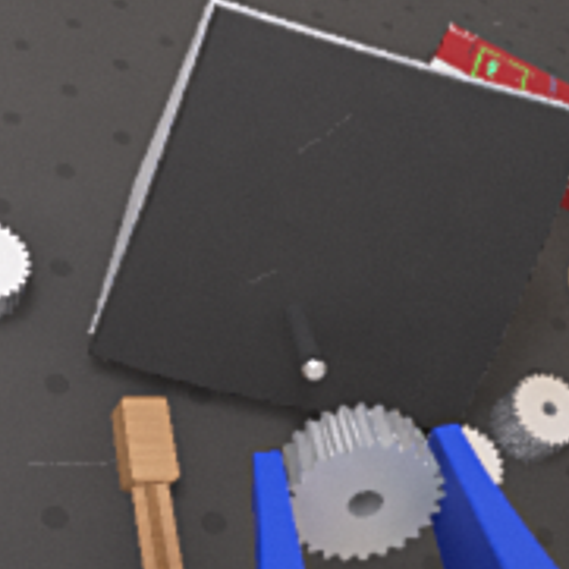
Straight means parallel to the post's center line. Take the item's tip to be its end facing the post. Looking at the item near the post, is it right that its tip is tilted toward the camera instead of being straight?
No

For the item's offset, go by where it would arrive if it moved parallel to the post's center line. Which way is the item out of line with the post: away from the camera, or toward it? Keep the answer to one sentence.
It is out of line toward the camera.

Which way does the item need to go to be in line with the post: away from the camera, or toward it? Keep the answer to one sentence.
It needs to go away from the camera.
